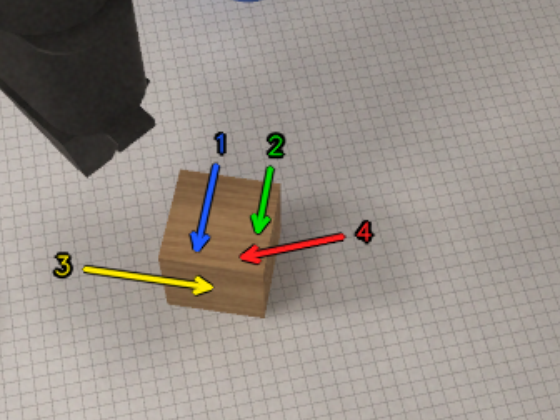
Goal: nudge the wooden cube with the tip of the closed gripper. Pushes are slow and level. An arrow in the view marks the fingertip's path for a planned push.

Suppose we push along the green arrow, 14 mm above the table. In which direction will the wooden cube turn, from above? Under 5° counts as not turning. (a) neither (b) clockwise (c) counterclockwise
b
